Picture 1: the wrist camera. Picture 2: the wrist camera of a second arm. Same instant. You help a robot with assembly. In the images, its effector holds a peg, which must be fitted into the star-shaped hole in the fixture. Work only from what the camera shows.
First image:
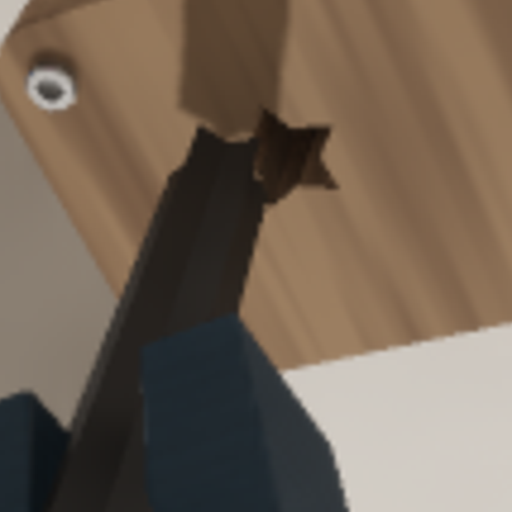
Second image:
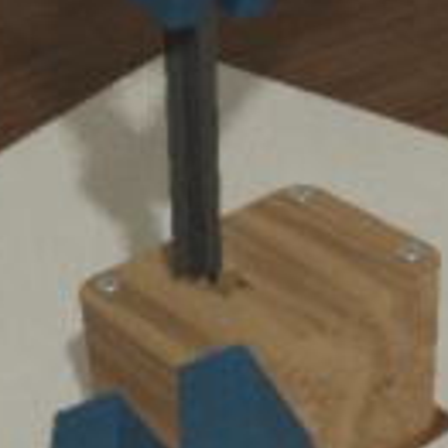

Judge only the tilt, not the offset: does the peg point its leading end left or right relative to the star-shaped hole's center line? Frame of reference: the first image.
left
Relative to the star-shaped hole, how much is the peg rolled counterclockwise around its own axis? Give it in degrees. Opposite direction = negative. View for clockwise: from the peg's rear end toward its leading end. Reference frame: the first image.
2
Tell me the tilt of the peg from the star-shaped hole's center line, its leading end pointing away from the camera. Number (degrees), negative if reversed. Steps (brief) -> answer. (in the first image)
If it were straight, the peg would be seen about 36° from end-on
It's seen about 22° from end-on
Its rear end leans 36 - 22 = 14° closer to the camera, so its leading end points farther from the camera
So: 14
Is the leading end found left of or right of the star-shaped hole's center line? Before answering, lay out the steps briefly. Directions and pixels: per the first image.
Leading end at (222, 167), star-shaped hole at (284, 157)
Gap along the axis ≈ 3.1 mm
Pushed straight in, it lands at (230, 147)
Its miss has a component of 53.7 px left
Scale that way ≈ 12.04 px/mm
Offset = 53.7 / 12.04 = 4.5 mm
So: left
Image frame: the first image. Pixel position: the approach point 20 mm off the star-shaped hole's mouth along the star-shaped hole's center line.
(233, 303)
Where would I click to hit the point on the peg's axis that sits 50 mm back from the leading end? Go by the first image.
(122, 472)
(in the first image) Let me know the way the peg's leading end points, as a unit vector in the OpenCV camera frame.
[0.15, -0.45, 0.88]
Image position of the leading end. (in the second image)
(197, 272)
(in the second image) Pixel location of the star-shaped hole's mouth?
(224, 283)
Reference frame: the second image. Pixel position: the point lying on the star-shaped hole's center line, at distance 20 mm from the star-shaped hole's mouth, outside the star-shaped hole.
(217, 180)
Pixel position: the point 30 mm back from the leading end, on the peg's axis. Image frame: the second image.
(191, 95)
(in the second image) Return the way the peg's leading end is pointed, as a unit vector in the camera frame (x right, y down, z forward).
[0.03, 0.92, 0.39]
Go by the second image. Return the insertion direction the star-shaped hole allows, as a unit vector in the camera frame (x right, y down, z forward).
[0.08, 0.79, 0.60]
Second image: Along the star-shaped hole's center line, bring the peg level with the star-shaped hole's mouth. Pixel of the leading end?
(198, 287)
